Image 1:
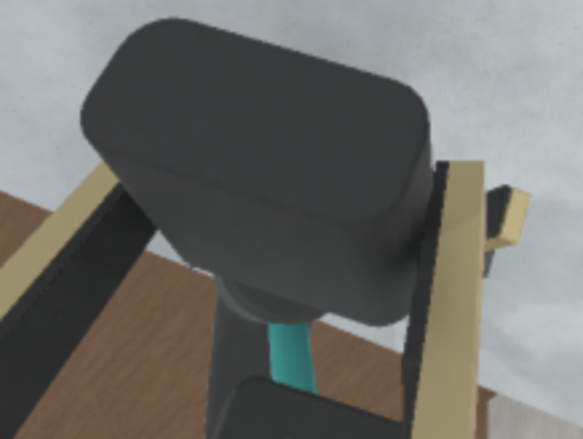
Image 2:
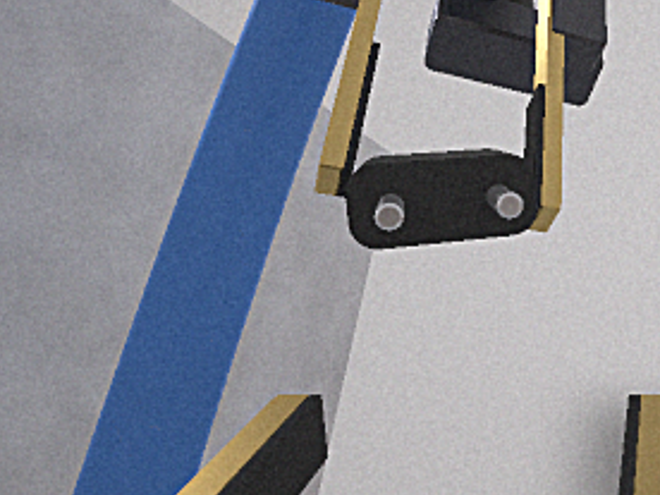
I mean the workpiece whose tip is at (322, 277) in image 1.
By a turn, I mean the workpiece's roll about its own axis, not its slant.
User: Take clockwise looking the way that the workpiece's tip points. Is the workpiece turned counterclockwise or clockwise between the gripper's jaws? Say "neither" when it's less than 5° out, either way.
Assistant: clockwise
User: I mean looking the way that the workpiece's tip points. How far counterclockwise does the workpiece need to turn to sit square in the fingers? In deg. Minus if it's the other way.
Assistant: 16
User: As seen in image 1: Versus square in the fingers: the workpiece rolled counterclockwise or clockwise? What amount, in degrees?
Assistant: clockwise, 16°
